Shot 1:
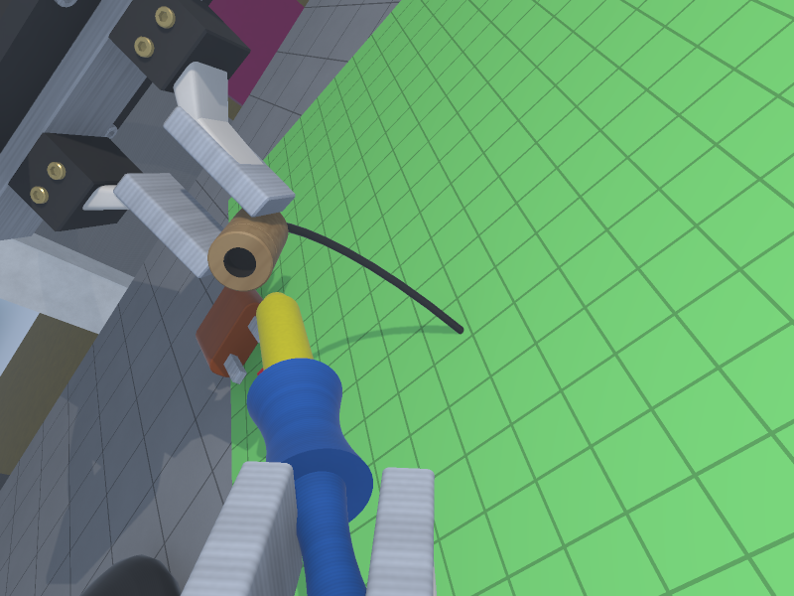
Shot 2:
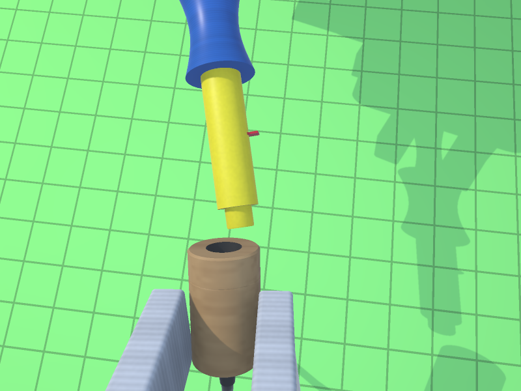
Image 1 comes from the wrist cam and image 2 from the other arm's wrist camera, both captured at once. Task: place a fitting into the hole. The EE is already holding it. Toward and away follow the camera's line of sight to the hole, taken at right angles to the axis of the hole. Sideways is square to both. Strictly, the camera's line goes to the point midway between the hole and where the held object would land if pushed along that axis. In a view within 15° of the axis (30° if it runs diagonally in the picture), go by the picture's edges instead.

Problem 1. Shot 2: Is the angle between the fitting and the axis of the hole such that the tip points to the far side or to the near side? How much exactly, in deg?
14° to the near side
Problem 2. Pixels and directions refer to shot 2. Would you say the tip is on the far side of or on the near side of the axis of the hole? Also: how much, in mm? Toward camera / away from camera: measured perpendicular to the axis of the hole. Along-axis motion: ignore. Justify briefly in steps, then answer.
Shot 2: tip at (240, 227), hole at (224, 247)
Shot 1: tip at (276, 303), hole at (239, 262)
Let g be the gap along the axis, d the offset away from shot 2's camera, and s the offset to the right in shot 2
s ≈ 3.7 mm
In shot 2 it looks 4.4 mm out along the axis: 0.95 g + 0.3 d - 0.01 s = 4.4
In shot 1 it looks 11.8 mm across the axis (right is positive): 1.0 d - 0.01 s = 11.8
Solving: g = 0.9 mm, d = 11.8 mm
Answer: 11.8 mm to the far side
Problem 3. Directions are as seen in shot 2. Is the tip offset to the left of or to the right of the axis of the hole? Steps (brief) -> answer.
Tip at (240, 227), hole at (224, 247)
Gap along the axis ≈ 0.9 mm
Pushed straight in, it lands at (240, 231)
Its miss has a component of 17.1 px right
Scale that way ≈ 4.6 px/mm
Offset = 17.1 / 4.6 = 3.7 mm
Answer: Right
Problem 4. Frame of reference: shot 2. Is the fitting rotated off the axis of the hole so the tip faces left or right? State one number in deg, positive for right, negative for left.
6
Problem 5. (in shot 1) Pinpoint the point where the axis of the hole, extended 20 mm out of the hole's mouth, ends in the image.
(216, 300)
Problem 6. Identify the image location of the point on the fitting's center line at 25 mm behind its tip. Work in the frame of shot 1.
(288, 362)
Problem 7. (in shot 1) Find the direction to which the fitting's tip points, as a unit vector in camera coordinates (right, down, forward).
[-0.28, -0.45, 0.85]
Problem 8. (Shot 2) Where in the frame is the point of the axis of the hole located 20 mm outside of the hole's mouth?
(221, 146)
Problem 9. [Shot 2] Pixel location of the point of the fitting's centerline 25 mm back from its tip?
(226, 122)
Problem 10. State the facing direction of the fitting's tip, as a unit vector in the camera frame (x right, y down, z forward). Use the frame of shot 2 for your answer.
[0.14, 0.99, -0.06]
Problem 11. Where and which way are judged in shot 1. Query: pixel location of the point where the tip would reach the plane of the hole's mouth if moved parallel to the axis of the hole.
(276, 302)
